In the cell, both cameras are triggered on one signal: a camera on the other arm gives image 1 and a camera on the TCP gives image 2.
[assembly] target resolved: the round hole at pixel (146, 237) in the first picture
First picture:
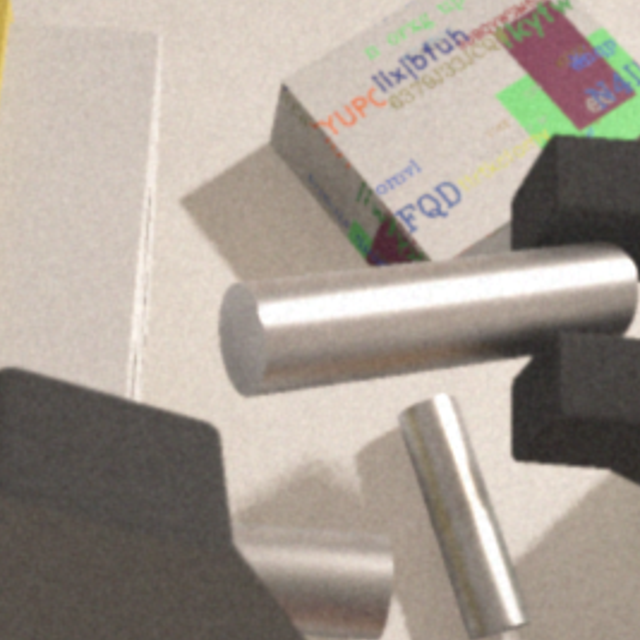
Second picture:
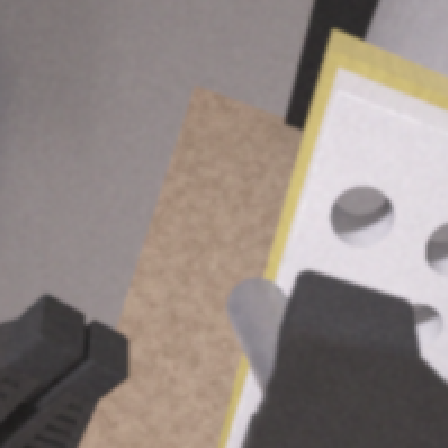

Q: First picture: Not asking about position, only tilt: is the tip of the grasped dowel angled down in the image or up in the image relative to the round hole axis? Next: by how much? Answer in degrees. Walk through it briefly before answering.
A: Tip at x=241, y=340
30 mm back along its center line: x=484, y=309
If it were straight, that would be at x=527, y=364
The difference has a component of 48.8 px up in the image
At about 9.39 px/mm, that's 48.8 / 9.39 = 5.2 mm
Its tail end leans asin(5.2 / 30) = 10° that way, so its tip points down in the image
=> down, 10°
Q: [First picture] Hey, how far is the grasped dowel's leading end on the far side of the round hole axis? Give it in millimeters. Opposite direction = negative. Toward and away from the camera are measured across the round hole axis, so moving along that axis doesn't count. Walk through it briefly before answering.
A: The first picture: tip at x=241, y=340, round hole at x=146, y=237
The second picture: tip at x=257, y=306, round hole at x=362, y=217
Let g be the gap along the axis, d the offset away from the first picture's camera, and s the offset downward in the first picture
s ≈ 10.5 mm
In the first picture it looks 10.7 mm out along the axis: 1.0 g + 0.02 d = 10.7
In the second picture it looks -22.0 mm across the axis (right is positive): 1.0 d + 0.06 s = -22.0
Solving: g = 11.2 mm, d = -22.6 mm
=> -22.6
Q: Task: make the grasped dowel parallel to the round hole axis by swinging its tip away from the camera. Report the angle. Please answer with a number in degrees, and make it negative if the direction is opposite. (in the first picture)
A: 21
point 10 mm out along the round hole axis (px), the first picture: x=228, y=244
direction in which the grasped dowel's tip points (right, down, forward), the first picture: [-0.94, 0.16, -0.29]
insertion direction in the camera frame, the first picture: [-1.00, -0.08, 0.02]
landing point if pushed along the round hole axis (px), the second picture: x=263, y=278
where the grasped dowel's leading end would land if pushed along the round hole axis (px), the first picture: x=134, y=331
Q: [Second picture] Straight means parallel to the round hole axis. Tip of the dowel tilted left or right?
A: Left
